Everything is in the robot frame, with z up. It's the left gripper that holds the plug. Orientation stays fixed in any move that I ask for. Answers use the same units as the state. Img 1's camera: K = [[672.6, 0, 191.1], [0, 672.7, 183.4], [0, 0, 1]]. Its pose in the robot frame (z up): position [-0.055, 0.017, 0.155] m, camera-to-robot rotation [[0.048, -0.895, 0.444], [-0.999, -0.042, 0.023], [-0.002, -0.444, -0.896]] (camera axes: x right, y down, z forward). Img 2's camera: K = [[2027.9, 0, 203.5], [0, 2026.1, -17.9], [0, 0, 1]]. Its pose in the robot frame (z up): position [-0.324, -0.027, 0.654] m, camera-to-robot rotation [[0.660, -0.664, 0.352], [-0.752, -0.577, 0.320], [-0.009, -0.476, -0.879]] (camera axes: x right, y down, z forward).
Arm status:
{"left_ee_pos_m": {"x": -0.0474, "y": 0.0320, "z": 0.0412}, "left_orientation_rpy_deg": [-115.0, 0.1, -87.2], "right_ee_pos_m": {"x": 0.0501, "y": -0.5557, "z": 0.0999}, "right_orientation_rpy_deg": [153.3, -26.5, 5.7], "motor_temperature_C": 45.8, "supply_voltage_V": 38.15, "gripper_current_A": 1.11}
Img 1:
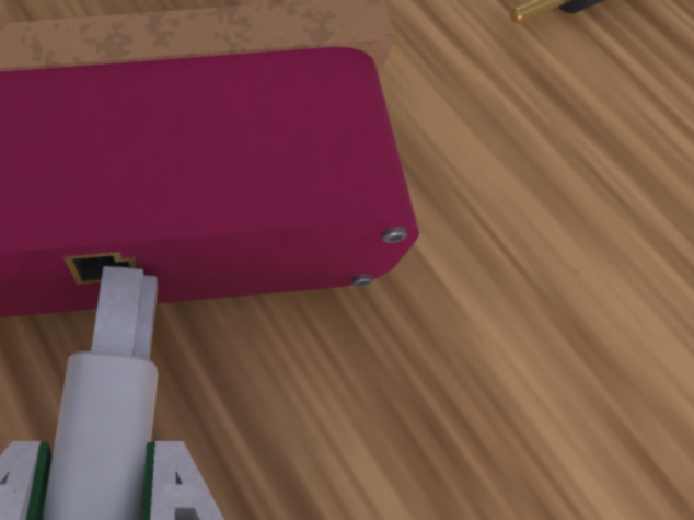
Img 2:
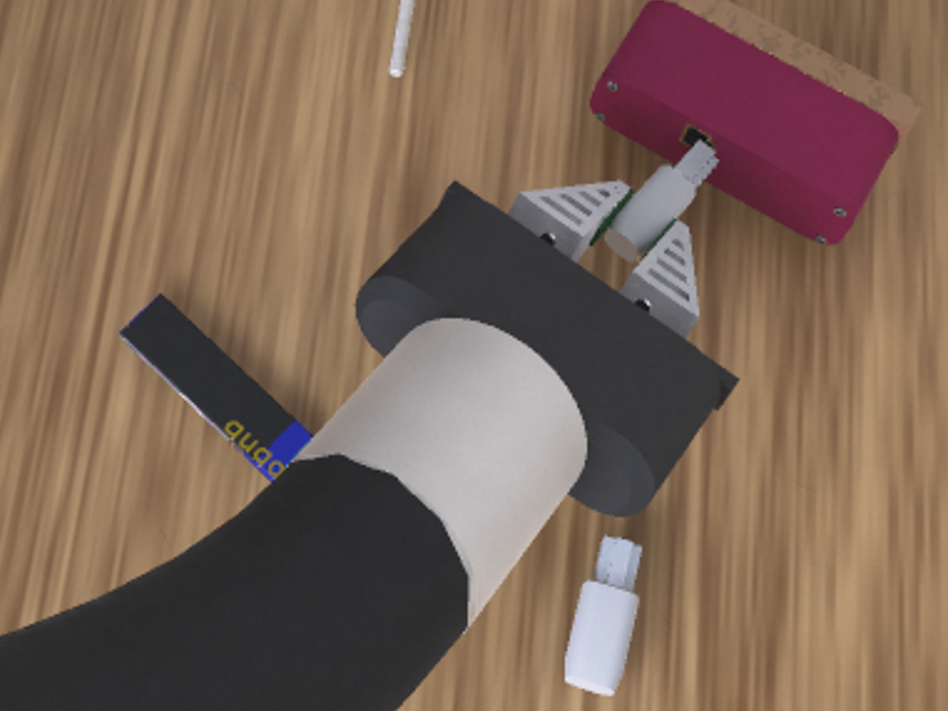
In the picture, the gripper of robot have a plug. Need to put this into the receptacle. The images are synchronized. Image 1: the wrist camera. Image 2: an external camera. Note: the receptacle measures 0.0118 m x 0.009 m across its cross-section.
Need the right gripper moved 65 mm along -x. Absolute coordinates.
{"x": -0.0149, "y": -0.5557, "z": 0.0999}
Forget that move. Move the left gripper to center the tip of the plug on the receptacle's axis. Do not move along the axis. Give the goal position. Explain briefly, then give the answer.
Now at {"x": -0.0474, "y": 0.0320, "z": 0.0412}
Move by {"x": -0.0006, "y": 0.0046, "z": 0.0040}
x: -0.0474 - 0.0006 = -0.0480
y: 0.0320 + 0.0046 = 0.0366
z: 0.0412 + 0.0040 = 0.0452
So: {"x": -0.0480, "y": 0.0366, "z": 0.0452}
